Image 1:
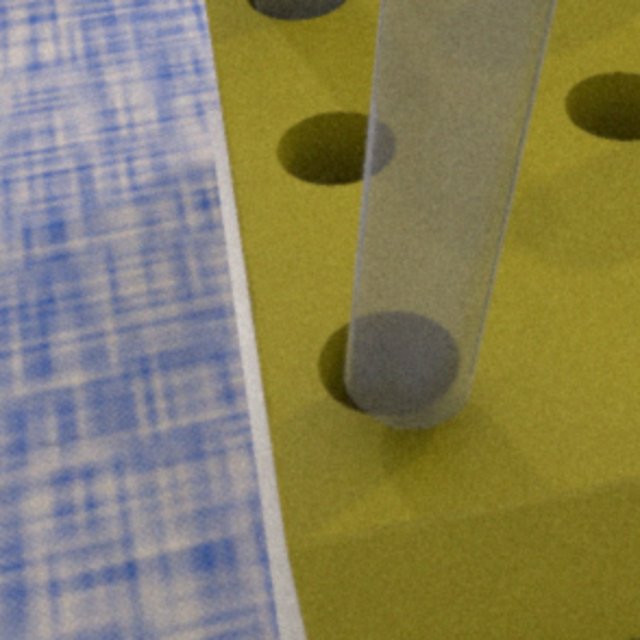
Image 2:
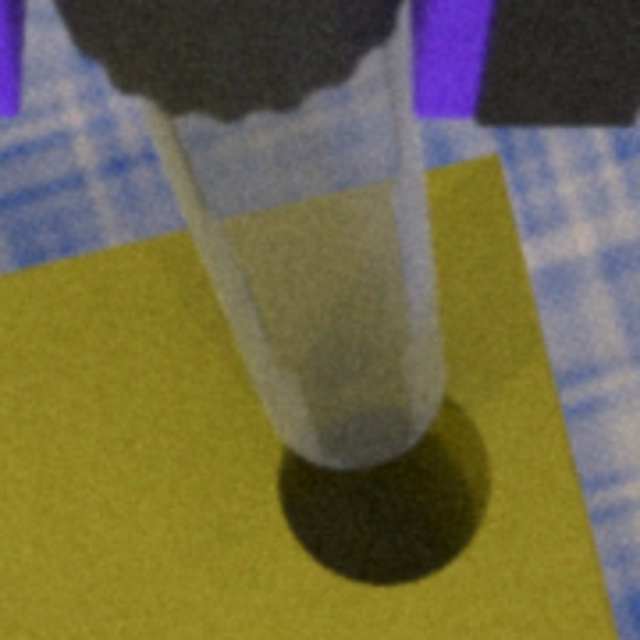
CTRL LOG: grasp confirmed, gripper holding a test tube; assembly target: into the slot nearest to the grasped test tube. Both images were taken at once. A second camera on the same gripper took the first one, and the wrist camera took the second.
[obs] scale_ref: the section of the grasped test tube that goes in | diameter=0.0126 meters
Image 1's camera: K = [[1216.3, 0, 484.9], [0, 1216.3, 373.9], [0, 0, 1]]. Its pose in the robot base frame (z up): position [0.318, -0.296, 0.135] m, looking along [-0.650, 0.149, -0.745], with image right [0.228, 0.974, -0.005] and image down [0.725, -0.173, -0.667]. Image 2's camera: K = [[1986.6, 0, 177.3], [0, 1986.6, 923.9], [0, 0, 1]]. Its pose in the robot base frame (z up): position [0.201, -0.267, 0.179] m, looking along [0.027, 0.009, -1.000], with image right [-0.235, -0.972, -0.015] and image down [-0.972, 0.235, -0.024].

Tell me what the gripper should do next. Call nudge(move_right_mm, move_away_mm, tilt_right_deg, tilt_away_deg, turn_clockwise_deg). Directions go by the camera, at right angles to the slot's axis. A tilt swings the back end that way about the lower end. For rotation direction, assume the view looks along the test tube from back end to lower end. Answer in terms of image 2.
nudge(4.0, -5.1, 9, 1, 0)
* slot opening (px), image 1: (389, 361)
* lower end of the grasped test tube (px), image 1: (407, 384)
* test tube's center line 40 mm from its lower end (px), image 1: (461, 45)
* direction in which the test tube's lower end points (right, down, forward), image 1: [-0.15, 0.64, 0.75]
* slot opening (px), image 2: (384, 480)
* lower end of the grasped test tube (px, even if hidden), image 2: (353, 382)
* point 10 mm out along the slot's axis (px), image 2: (397, 442)
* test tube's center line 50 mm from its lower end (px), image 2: (260, 22)
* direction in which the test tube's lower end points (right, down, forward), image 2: [0.17, 0.05, 0.98]
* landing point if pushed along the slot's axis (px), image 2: (350, 395)
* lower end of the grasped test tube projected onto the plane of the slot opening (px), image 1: (409, 405)

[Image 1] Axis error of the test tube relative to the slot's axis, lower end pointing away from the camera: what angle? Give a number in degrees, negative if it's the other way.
2

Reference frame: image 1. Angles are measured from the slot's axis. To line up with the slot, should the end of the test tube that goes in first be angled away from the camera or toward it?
toward
